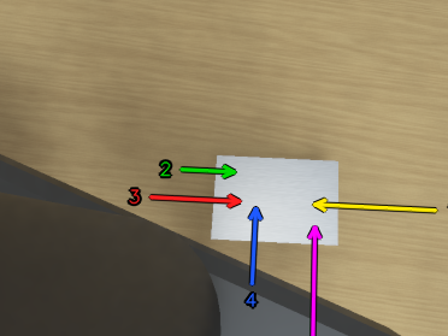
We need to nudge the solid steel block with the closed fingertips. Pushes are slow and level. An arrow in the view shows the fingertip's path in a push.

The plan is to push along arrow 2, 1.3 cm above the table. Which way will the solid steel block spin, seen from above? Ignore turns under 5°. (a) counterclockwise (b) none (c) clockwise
c
